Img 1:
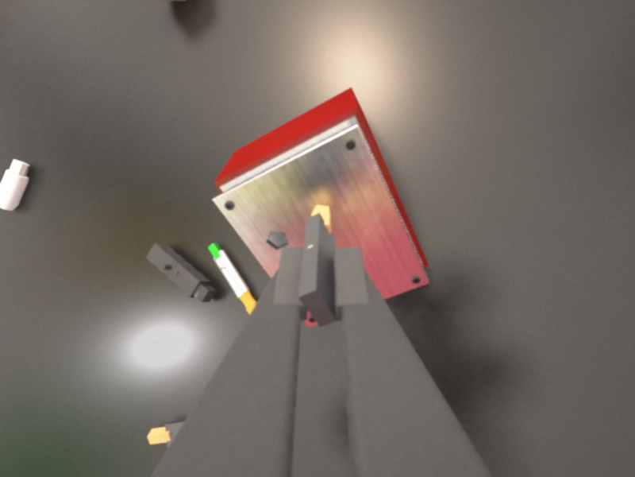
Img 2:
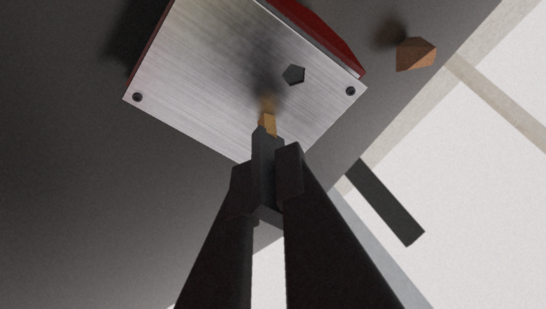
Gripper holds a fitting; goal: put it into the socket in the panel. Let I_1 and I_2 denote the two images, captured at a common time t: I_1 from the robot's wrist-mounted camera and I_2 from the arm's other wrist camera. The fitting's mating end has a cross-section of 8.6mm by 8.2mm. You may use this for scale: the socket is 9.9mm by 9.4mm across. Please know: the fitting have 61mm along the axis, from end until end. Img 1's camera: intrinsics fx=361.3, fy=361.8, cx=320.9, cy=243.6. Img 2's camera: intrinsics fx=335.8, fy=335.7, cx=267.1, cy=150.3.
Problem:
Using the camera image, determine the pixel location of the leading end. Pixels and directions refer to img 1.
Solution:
(321, 212)
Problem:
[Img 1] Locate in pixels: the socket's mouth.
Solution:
(277, 240)
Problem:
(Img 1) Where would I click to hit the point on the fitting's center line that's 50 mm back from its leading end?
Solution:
(319, 285)
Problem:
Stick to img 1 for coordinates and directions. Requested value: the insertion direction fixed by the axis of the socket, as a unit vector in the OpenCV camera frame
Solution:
[0.01, -0.54, 0.84]
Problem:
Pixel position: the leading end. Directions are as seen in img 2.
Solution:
(267, 120)
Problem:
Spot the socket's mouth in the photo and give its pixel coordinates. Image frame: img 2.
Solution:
(294, 75)
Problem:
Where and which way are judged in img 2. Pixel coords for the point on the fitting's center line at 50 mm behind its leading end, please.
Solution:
(271, 194)
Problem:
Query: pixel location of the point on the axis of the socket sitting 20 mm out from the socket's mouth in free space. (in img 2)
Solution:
(298, 95)
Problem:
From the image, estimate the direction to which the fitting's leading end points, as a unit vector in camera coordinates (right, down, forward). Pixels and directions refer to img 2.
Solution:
[-0.03, -0.58, 0.81]
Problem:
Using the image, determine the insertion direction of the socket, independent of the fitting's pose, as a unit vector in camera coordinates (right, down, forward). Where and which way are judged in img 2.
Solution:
[-0.02, -0.58, 0.82]
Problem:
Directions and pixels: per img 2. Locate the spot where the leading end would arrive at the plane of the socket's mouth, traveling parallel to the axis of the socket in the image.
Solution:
(267, 120)
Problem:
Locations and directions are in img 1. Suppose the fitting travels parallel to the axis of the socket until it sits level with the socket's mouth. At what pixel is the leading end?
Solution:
(321, 212)
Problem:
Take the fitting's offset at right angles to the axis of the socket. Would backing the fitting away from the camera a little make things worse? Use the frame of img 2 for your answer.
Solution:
Yes
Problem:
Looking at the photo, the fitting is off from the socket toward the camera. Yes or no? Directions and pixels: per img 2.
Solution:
No
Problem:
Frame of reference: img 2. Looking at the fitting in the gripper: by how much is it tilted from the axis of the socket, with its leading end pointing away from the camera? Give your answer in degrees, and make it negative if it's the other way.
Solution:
0
